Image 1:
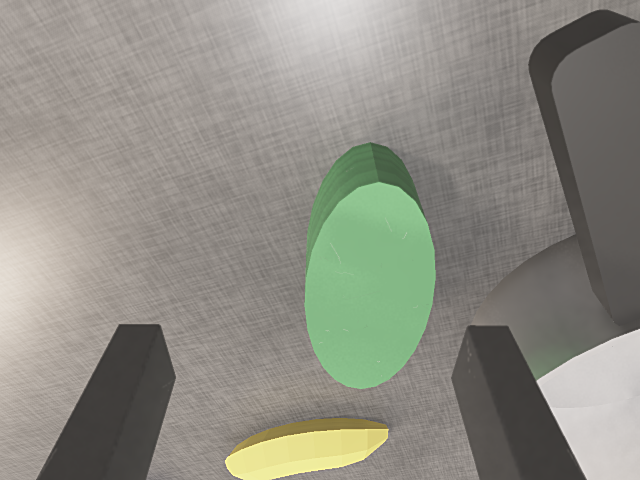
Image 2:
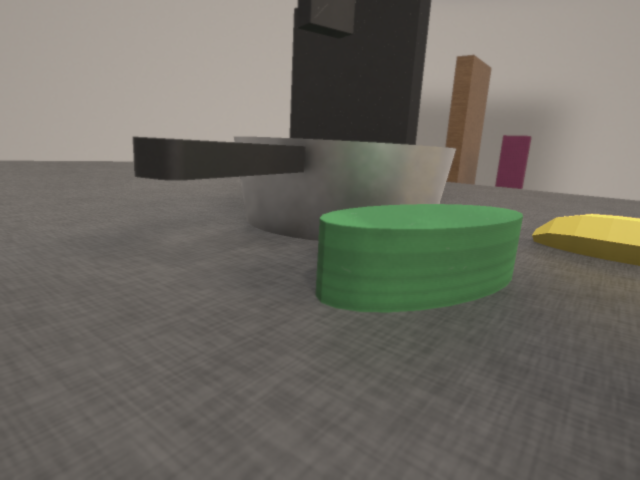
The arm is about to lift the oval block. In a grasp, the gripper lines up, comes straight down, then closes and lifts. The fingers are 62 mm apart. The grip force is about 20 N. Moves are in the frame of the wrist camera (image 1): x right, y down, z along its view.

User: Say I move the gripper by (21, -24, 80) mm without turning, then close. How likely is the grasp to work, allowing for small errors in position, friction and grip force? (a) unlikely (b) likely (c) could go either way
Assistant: b
